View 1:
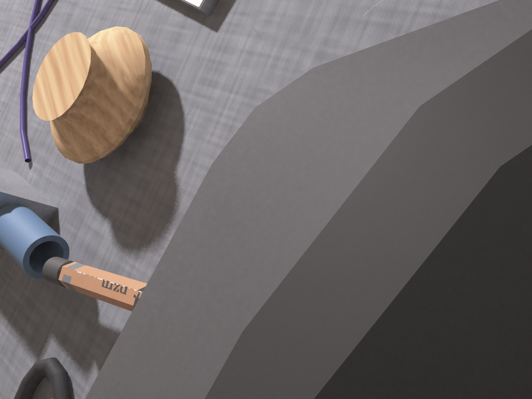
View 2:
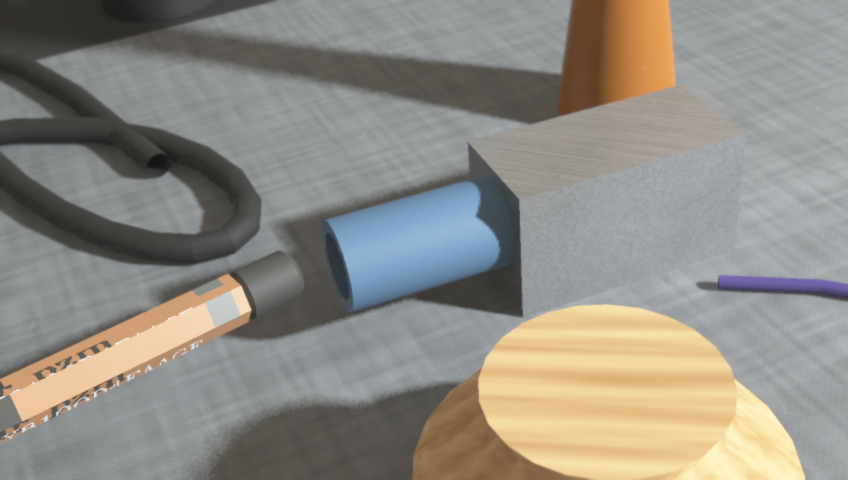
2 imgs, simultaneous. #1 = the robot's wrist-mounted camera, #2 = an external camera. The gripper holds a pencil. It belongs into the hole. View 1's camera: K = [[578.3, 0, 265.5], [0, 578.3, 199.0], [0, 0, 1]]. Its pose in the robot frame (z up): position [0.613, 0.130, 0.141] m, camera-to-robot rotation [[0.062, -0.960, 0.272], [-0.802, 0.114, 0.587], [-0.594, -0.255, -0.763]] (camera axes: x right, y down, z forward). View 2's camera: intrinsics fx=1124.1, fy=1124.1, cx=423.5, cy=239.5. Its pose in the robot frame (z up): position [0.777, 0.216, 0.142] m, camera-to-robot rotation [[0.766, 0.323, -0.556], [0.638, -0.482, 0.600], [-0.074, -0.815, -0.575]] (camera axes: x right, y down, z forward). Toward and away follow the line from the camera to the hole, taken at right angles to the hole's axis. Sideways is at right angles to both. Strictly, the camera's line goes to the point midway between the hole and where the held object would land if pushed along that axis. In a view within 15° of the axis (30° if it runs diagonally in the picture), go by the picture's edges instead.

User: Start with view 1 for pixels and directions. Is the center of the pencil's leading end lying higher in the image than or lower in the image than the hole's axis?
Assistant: Lower

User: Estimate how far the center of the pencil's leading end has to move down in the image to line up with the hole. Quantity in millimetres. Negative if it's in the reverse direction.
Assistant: -1.5

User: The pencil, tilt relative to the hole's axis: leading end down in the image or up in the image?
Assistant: Down
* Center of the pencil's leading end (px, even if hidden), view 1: [53, 269]
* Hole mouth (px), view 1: [46, 257]
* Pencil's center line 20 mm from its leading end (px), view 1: [83, 279]
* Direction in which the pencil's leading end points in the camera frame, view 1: [-0.76, -0.10, 0.64]
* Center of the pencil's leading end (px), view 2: [292, 271]
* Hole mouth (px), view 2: [337, 266]
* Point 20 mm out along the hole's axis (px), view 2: [235, 296]
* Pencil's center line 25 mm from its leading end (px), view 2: [174, 328]
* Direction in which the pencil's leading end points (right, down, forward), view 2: [0.79, -0.39, 0.47]
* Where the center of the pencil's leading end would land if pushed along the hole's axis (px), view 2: [334, 259]
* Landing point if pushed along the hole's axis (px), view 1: [43, 259]

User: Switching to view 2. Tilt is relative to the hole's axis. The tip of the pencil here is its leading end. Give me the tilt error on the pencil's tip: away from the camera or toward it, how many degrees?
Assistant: Away from the camera, 13°

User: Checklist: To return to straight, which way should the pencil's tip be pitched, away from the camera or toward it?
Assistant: The tip should be pitched 13° toward the camera.

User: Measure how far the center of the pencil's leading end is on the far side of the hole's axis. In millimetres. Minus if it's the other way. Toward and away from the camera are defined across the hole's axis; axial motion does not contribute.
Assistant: 0.6
